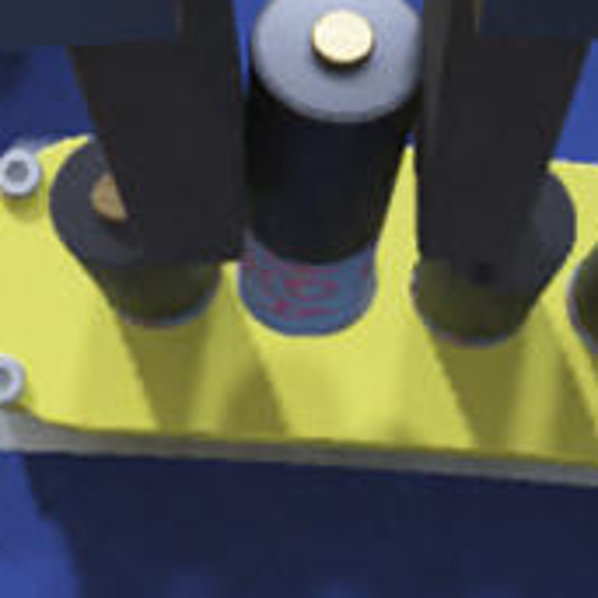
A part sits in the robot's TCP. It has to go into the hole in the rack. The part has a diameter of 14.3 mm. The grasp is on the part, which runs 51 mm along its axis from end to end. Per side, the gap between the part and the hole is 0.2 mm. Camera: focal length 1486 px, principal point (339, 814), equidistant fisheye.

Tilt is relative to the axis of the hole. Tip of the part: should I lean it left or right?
Right.
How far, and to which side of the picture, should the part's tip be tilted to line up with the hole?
5° to the right
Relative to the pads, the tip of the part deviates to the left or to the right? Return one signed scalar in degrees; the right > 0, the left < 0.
-5
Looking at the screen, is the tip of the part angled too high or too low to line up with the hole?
Too low
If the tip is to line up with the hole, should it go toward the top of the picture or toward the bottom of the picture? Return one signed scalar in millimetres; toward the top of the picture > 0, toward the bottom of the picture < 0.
2.8
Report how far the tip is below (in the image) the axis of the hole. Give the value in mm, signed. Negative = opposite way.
2.8
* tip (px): (301, 279)
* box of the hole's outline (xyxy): [253, 216, 379, 337]
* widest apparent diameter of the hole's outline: 126 px
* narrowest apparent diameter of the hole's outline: 120 px
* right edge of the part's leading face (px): (366, 281)
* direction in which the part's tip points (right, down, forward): [-0.09, 0.03, 1.00]
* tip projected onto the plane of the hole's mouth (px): (303, 299)
